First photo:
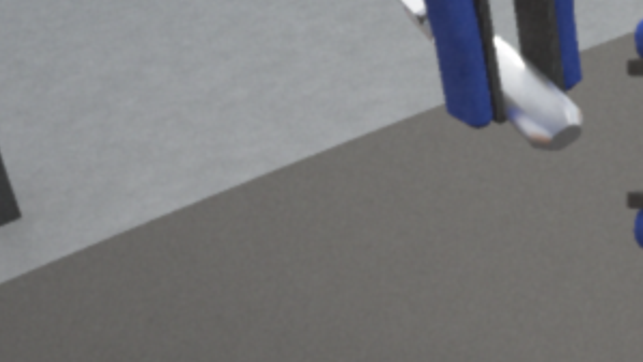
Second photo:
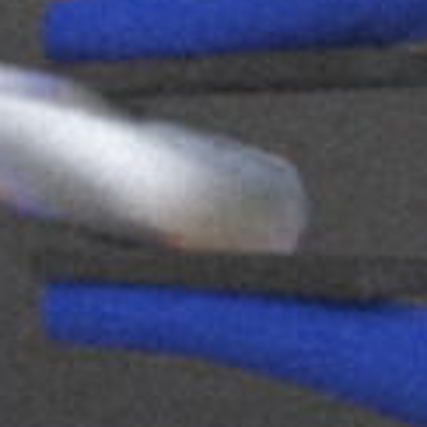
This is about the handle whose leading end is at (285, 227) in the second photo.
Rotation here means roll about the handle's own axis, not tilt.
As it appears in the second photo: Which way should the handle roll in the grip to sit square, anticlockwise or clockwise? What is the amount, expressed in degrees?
anticlockwise, 19°

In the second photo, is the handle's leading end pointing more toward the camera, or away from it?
away
